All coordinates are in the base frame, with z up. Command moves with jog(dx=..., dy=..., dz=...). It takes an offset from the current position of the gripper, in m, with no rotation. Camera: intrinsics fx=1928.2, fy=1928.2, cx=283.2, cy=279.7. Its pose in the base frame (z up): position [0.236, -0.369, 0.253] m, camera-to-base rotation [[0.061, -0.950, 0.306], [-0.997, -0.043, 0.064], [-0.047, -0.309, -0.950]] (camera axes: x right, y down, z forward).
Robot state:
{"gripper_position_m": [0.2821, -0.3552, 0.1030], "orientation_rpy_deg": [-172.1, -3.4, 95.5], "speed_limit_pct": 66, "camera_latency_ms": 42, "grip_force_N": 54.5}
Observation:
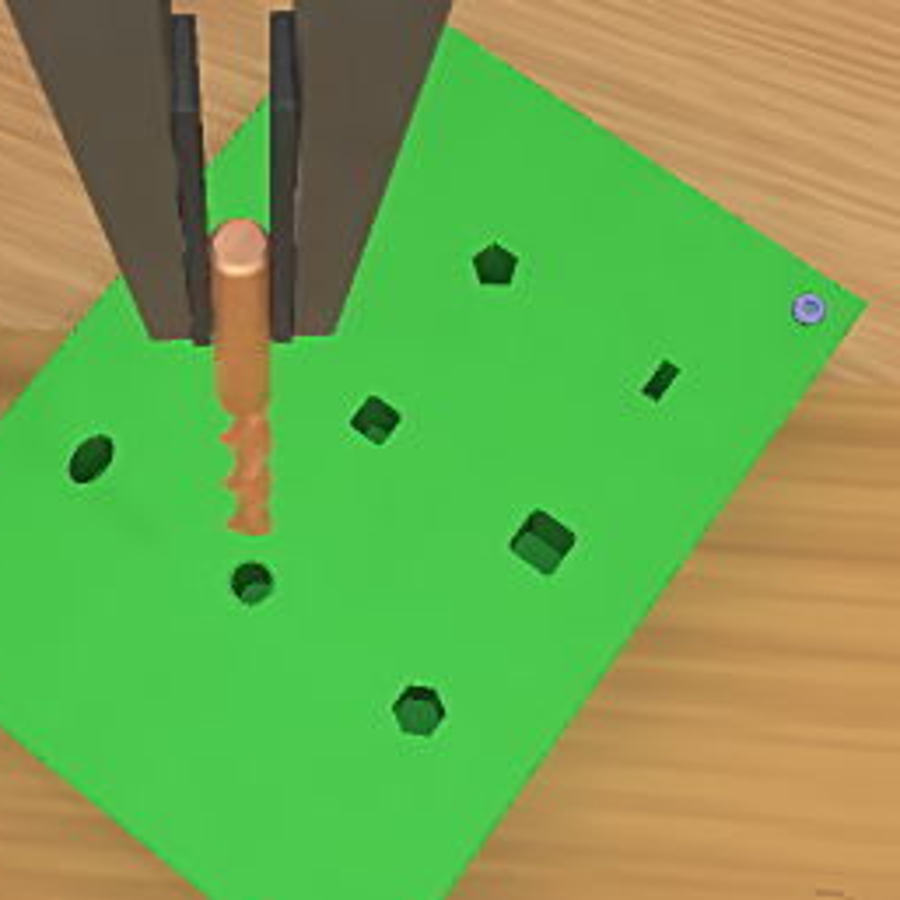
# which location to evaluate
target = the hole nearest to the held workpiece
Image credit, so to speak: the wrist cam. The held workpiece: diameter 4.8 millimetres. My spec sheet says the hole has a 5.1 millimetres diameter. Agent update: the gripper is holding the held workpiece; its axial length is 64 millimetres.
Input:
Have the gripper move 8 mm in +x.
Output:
jog(dx=0.0080, dy=0.0000, dz=0.0000)
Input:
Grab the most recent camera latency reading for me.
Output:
42 ms
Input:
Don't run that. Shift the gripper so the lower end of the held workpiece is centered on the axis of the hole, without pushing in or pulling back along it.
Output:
jog(dx=-0.0001, dy=0.0020, dz=0.0000)
